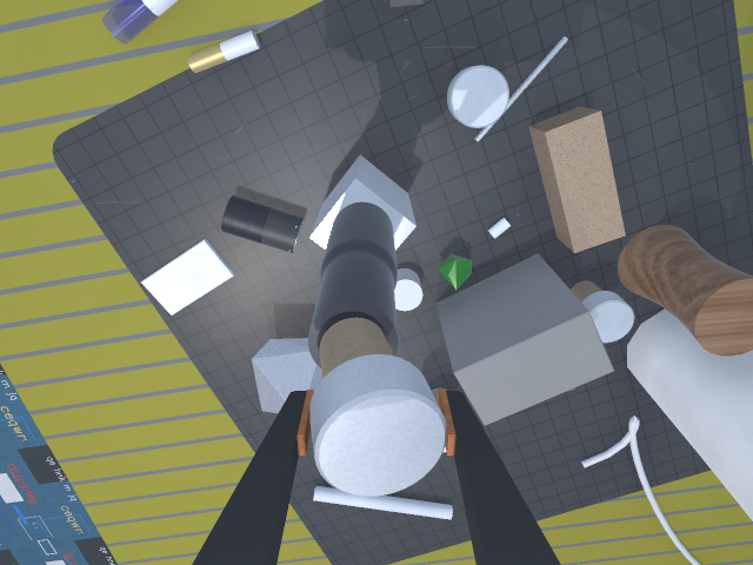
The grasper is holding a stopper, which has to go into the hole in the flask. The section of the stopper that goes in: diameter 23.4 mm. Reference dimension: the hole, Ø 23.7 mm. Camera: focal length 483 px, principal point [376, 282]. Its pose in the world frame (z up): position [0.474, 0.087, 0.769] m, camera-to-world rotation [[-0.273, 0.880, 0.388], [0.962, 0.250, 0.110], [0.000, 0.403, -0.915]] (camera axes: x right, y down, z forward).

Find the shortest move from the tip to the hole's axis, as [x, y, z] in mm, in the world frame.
[0.0, 0.0, 0.0]

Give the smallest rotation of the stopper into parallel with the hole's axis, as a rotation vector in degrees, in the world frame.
[11, 2, 0]

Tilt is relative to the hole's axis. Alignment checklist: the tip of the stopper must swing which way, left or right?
right

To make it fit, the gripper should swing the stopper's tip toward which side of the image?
Right

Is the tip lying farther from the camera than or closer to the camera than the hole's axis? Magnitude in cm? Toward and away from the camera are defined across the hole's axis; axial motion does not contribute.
0.00 cm

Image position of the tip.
[352, 346]

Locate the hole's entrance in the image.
[353, 343]

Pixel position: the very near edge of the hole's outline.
[355, 311]

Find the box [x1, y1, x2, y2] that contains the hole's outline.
[317, 311, 389, 373]

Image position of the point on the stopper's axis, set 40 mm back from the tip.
[378, 430]

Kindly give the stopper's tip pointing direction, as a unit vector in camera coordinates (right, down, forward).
[-0.20, -0.41, 0.89]

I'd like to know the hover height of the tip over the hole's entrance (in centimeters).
0.23 cm

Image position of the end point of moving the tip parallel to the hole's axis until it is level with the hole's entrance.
[353, 343]

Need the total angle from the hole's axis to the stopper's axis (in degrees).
12°
